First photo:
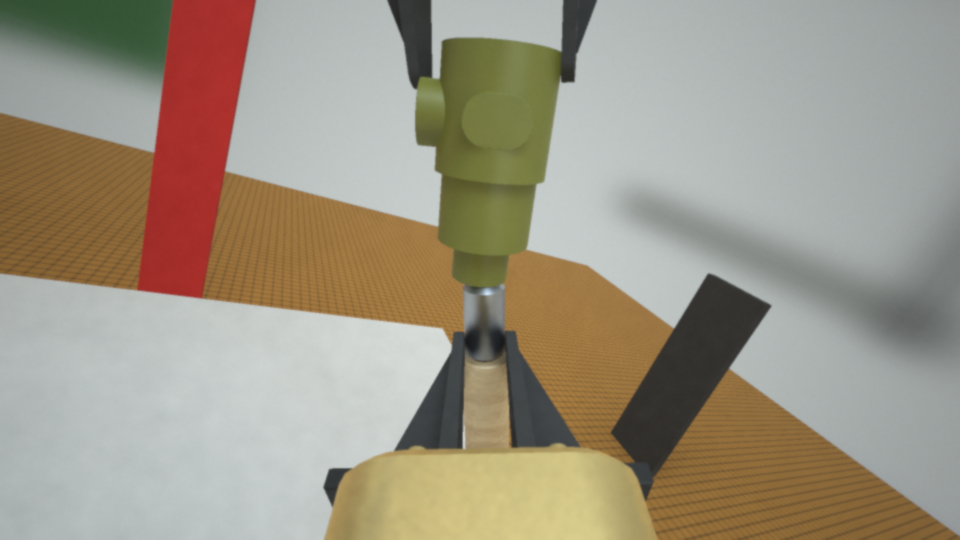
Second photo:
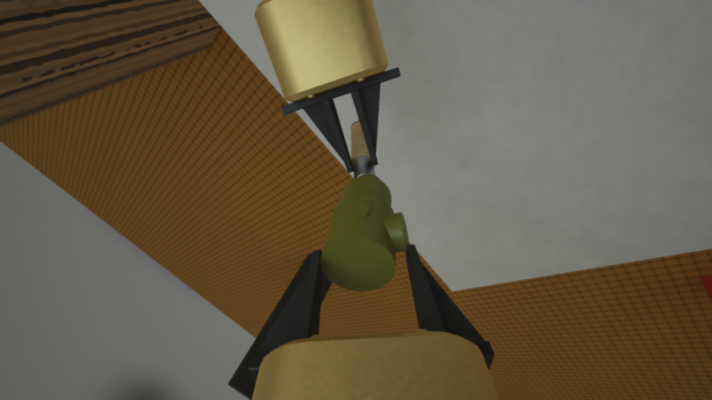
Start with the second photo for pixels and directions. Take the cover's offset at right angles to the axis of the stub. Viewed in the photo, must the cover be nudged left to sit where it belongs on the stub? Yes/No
Yes

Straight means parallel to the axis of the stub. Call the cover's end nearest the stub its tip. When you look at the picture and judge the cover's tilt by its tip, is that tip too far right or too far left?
The tip is too far right.

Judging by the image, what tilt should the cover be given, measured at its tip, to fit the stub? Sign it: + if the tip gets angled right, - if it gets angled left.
-7.2°

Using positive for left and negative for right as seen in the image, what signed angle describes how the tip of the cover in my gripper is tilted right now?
-7.2°
